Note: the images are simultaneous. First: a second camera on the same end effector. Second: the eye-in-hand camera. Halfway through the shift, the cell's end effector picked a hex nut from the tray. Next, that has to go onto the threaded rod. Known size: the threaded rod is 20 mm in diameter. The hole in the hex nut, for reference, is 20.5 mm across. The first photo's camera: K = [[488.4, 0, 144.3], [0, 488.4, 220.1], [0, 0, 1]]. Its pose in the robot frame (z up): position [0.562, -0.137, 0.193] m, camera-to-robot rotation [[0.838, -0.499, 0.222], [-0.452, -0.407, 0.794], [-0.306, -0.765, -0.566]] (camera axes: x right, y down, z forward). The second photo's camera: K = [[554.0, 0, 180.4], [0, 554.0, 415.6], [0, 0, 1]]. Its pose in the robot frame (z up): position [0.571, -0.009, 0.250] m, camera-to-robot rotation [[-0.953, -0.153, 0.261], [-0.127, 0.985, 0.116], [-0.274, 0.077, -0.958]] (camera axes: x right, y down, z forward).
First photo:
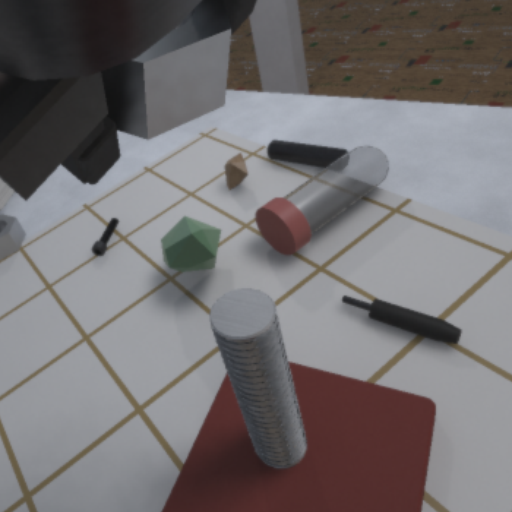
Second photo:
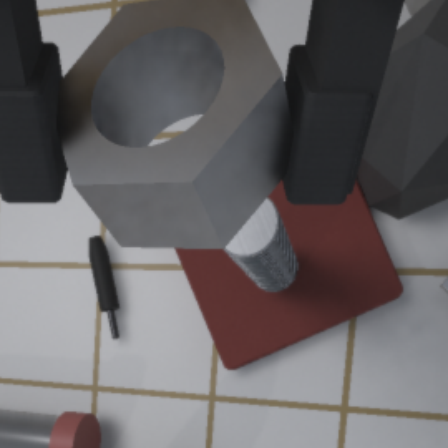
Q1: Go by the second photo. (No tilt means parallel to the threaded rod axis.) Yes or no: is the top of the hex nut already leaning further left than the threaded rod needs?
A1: yes
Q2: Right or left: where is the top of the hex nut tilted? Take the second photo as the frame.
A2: left
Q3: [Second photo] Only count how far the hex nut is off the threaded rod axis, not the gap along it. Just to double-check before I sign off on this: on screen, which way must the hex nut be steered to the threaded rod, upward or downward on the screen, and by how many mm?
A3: Upward, 8.1 mm
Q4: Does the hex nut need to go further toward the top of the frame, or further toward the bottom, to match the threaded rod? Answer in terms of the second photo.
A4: Further toward the top
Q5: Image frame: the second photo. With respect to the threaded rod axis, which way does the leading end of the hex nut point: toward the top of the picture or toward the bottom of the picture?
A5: Down
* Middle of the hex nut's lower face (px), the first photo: (145, 85)
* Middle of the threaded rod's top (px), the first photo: (241, 311)
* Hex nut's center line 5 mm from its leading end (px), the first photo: (144, 65)
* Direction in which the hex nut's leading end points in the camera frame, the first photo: [0.05, 0.64, 0.76]
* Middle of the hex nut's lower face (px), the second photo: (191, 165)
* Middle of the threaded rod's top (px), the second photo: (245, 223)
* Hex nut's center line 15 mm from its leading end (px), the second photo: (160, 96)
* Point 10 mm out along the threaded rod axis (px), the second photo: (239, 214)
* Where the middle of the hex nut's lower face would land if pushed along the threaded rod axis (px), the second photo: (252, 251)
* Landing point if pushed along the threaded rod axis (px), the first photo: (217, 302)
